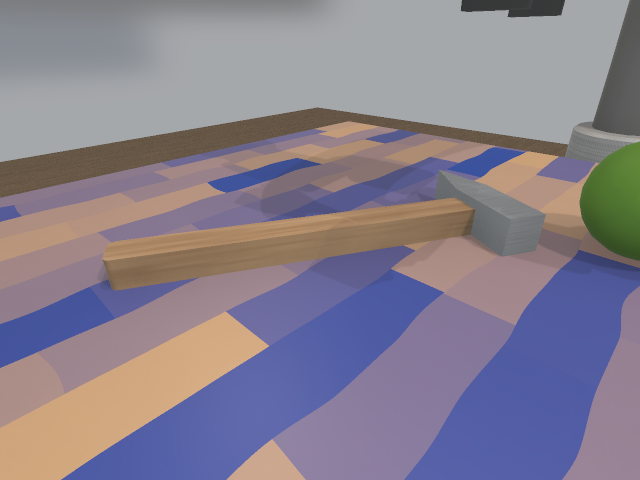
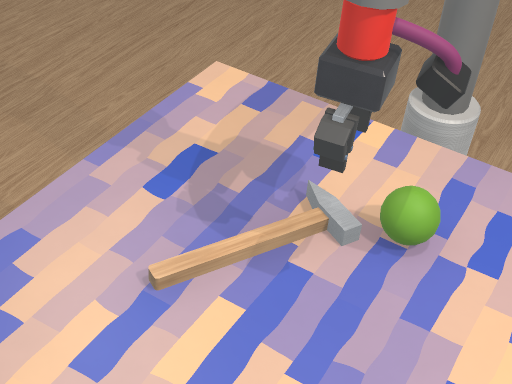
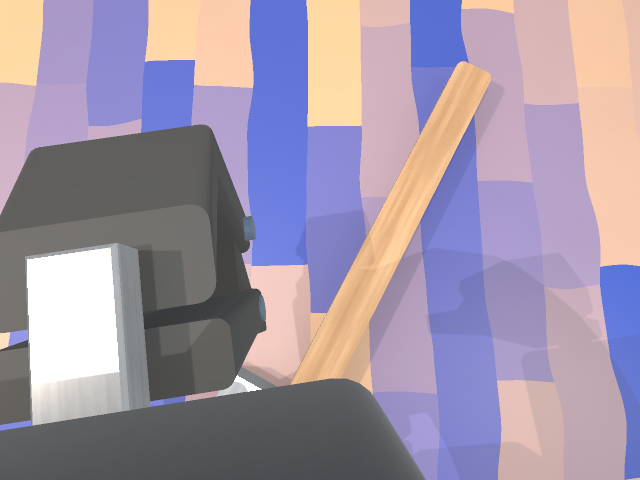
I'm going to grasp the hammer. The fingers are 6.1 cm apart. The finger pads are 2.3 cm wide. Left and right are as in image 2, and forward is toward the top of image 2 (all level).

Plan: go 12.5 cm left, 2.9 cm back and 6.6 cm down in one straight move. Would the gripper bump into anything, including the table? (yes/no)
no
